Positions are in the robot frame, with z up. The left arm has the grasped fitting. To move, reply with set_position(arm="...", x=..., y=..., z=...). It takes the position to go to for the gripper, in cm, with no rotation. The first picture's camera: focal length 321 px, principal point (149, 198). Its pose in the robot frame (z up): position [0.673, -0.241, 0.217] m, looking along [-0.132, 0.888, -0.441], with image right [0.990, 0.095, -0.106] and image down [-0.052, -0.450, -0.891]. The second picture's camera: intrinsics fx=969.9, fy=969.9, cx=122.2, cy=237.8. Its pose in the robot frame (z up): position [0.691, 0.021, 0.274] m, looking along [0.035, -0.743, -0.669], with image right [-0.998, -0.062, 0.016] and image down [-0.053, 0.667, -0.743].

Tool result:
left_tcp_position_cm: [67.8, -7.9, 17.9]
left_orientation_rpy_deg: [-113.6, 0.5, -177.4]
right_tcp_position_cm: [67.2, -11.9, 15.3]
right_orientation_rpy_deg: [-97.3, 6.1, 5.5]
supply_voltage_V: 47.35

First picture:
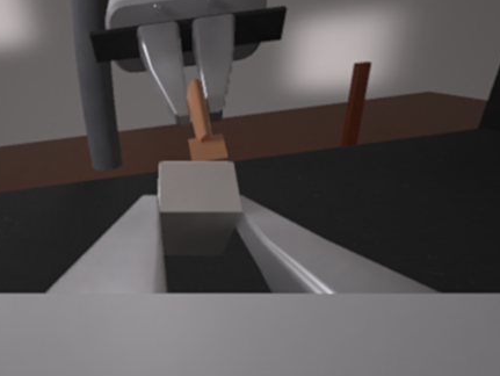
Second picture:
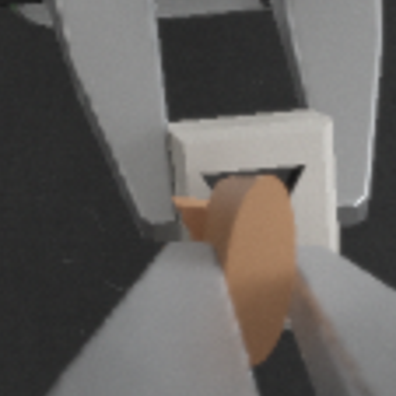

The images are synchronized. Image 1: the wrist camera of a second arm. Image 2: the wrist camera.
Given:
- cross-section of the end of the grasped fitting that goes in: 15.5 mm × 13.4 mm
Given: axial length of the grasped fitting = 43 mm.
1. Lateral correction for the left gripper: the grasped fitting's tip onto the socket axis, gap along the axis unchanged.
set_position(arm="left", x=67.0, y=-8.1, z=18.2)
